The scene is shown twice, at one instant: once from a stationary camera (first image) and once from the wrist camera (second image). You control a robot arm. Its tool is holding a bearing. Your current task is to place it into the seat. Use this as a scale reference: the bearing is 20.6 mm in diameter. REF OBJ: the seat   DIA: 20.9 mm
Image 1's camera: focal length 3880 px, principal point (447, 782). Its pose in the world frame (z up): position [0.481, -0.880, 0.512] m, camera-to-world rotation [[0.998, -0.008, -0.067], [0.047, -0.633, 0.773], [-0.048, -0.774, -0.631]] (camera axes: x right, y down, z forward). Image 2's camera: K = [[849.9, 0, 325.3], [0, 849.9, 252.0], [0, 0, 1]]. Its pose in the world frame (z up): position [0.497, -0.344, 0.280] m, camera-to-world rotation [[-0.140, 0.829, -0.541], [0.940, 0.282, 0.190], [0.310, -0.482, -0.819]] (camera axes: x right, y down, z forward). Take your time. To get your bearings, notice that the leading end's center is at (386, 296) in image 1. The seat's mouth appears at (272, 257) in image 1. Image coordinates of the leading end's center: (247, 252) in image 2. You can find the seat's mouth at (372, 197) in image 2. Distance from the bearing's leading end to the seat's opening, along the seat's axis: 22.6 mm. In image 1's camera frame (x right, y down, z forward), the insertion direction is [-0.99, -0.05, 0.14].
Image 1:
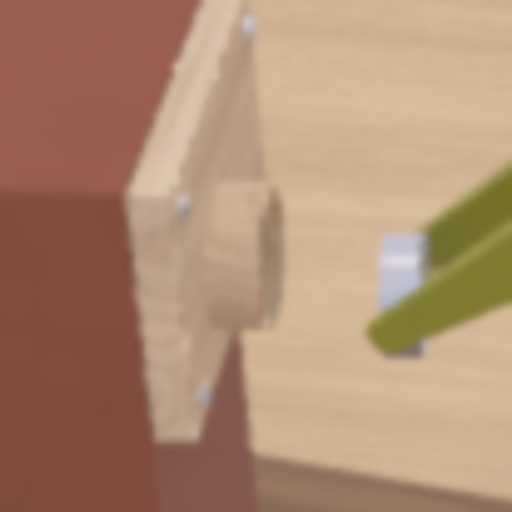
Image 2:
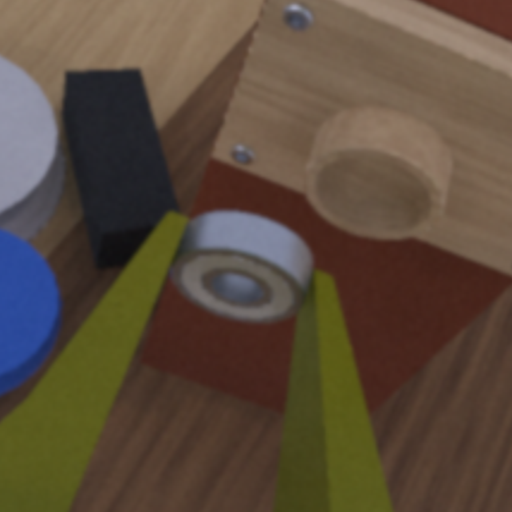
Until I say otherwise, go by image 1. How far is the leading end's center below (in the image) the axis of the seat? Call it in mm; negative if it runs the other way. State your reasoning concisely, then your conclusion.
Leading end at (386, 296), seat at (272, 257)
Gap along the axis ≈ 22.6 mm
Pushed straight in, it lands at (252, 292)
Its miss has a component of 35.1 px down in the image
Scale that way ≈ 5.91 px/mm
Offset = 35.1 / 5.91 = 5.9 mm
=> +5.9
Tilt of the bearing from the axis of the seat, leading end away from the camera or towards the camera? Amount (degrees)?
Towards, 3°
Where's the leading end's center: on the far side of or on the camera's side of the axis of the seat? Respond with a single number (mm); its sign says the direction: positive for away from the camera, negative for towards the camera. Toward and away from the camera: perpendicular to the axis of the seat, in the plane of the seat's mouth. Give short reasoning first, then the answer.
Image 1: leading end at (386, 296), seat at (272, 257)
Image 2: leading end at (247, 252), seat at (372, 197)
Let g be the gap along the axis, d the offset away from image 1's camera, and s the offset downward in image 1
s ≈ 5.9 mm
In image 1 it looks 19.0 mm out along the axis: 0.98 g + 0.19 d = 19.0
In image 2 it looks -16.5 mm across the axis (right is positive): 0.72 d - 0.7 s = -16.5
Solving: g = 22.7 mm, d = -17.2 mm
=> -17.2
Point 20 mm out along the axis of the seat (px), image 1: (388, 261)
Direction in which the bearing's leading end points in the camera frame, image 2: [0.18, -0.82, 0.55]
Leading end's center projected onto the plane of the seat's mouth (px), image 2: (284, 145)
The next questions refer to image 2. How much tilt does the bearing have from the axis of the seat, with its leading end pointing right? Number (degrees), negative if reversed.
-3
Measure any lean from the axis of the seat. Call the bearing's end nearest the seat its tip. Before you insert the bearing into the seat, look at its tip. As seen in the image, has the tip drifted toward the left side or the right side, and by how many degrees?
The left side, 3 degrees
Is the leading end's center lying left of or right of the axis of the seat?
Left
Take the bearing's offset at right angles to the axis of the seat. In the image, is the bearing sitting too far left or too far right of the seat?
Left
